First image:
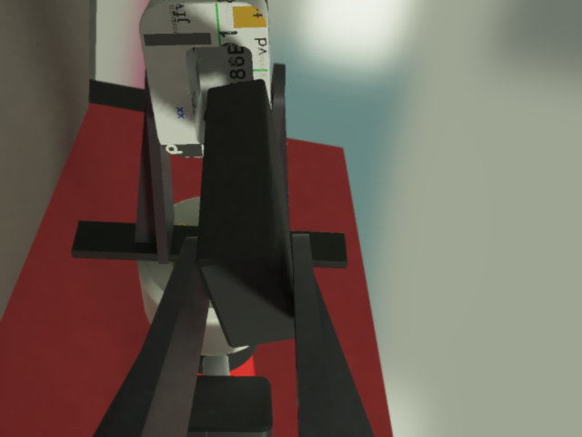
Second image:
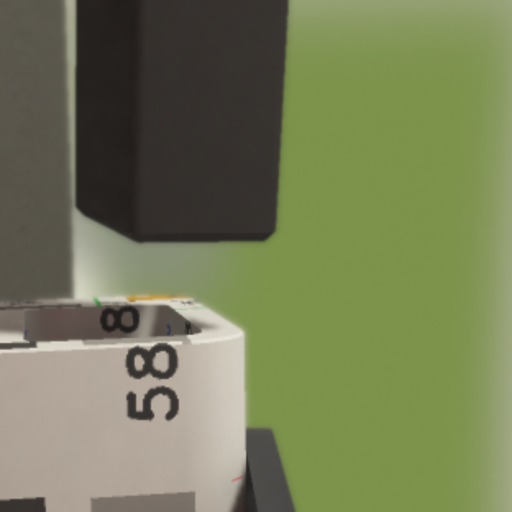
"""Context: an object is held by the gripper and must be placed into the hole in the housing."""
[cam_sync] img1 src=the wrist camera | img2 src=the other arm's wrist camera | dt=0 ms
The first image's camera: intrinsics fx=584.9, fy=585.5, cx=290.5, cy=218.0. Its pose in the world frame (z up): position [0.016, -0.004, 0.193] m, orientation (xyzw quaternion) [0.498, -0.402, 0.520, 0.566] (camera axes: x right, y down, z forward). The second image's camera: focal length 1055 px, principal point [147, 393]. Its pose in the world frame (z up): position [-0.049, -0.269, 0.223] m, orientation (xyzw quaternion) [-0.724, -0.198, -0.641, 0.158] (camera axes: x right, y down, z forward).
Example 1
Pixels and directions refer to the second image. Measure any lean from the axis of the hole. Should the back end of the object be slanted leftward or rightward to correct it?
It should be slanted leftward.
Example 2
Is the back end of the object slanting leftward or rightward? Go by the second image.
It slants rightward.
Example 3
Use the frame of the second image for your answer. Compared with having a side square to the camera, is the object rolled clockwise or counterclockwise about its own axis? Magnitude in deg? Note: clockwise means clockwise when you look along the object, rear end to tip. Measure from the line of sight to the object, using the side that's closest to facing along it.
Counterclockwise, 16°
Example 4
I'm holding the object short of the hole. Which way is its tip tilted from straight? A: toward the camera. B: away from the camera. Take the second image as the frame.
B
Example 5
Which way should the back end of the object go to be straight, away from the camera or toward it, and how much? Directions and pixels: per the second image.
Away from the camera, 4 degrees.
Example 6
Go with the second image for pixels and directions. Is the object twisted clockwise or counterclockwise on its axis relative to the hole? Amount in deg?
Counterclockwise, 9°
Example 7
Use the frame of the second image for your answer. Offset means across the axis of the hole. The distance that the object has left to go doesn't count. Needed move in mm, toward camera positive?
-2.9 mm
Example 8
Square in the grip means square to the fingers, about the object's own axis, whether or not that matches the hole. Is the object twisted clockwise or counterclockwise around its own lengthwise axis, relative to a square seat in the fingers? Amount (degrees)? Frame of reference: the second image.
Counterclockwise, 8°
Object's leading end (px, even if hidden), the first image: [246, 125]
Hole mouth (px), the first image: [222, 98]
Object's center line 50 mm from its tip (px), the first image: [249, 234]
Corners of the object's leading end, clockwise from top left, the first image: [211, 89], [260, 80], [278, 158], [233, 166]
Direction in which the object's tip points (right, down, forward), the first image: [-0.07, -0.67, 0.74]
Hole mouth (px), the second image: [104, 320]
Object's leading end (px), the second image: [166, 227]
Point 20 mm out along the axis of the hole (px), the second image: [98, 162]
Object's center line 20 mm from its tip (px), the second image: [170, 59]
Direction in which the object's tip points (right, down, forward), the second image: [-0.02, 0.96, 0.26]
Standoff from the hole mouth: 11.8 mm
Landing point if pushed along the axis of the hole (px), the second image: [168, 321]
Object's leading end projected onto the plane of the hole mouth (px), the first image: [247, 108]
